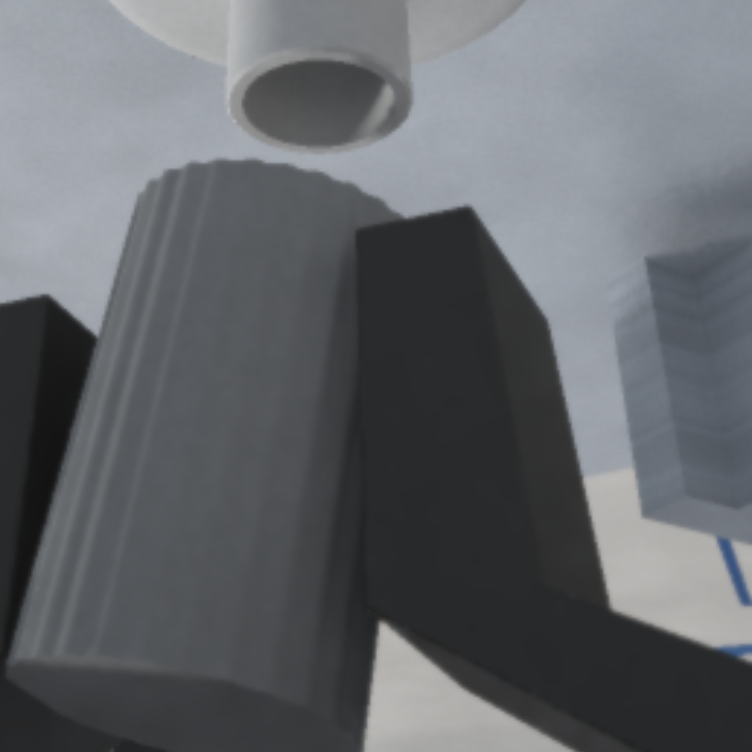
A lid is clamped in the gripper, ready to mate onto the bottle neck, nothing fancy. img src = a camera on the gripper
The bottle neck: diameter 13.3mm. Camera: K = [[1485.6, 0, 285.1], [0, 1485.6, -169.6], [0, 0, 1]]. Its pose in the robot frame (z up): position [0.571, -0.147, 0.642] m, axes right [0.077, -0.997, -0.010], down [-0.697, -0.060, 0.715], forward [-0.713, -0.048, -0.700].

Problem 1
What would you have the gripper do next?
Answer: Swing the lid's tail end 10° to the right, pivoting on its leading end. Shift the lid 3 mm to the right and 3 mm nearer to the camera. Then guide it straight on.

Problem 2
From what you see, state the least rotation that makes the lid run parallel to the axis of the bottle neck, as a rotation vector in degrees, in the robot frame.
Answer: [10, 2, 0]

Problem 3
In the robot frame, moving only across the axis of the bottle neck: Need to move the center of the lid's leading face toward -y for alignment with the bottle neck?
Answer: yes

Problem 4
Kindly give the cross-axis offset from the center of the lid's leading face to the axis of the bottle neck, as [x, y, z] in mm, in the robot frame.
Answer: [3.6, -2.5, 0.0]

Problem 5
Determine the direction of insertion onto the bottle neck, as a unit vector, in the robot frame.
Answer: [0.00, 0.00, -1.00]
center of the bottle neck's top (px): [319, 105]
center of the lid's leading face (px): [278, 238]
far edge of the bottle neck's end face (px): [318, 155]
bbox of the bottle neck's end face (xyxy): [225, 49, 412, 155]
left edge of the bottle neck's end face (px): [225, 104]
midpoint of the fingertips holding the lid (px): [250, 318]

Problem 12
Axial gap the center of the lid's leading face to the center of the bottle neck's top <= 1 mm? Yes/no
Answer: no
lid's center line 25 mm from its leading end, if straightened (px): [273, 637]
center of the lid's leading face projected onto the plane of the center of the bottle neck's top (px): [280, 131]
